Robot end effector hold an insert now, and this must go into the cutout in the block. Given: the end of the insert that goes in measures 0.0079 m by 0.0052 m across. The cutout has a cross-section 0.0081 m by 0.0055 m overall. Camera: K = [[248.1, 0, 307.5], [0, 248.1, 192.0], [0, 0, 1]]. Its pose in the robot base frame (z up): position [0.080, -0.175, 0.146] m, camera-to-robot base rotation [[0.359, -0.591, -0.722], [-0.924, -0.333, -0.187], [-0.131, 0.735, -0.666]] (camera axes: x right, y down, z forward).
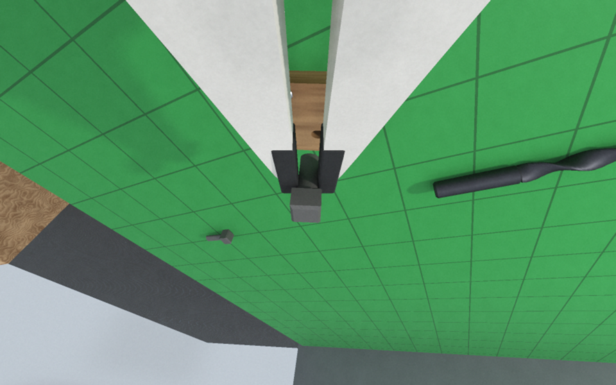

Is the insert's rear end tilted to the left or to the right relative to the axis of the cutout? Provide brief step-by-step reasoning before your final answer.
Leading end at (309, 157)
20 mm back along its center line: (307, 195)
If it were straight, that would be at (303, 191)
The difference has a component of 4.6 px to the right
At about 2.63 px/mm, that's 4.6 / 2.63 = 1.7 mm
Its rear end leans asin(1.7 / 20) = 5° that way, so its leading end points to the left
So: Right
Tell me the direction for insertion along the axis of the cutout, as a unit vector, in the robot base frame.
[0.00, 0.00, -1.00]
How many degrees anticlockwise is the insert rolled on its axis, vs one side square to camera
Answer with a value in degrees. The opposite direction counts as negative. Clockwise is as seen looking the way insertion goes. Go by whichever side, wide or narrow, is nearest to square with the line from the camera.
3
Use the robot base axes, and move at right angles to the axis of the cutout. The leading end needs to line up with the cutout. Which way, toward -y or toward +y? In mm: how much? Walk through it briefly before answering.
Move to the right ≈ 2.0 mm, along [0.24, -0.97, 0.00]
Move further from the camera ≈ 13.7 mm, along [-0.97, -0.24, 0.00]
y: 2.0 × -0.97 + 13.7 × -0.24 = -5.2 mm
So: 5.2 mm -y
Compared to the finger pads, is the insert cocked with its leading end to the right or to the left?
Right
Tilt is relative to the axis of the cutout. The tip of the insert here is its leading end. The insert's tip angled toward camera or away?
toward
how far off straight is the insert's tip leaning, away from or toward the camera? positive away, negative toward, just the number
-6°
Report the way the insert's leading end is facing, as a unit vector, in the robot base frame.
[0.07, 0.11, -0.99]
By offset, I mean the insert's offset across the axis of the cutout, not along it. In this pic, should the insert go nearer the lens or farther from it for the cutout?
Farther
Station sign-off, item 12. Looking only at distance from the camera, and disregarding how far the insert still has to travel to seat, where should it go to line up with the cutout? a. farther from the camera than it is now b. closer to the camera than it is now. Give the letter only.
a
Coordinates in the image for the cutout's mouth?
(318, 134)
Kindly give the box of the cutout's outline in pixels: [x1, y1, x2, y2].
[311, 130, 325, 138]
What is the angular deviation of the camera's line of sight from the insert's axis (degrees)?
46
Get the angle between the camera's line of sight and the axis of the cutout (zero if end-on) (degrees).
35
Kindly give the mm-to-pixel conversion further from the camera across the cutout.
1.5
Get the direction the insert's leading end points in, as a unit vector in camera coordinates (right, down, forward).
[0.06, -0.81, 0.59]
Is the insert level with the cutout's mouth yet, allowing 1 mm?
No
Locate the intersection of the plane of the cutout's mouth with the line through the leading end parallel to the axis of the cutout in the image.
(318, 112)
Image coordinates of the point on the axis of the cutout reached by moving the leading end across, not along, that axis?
(309, 180)
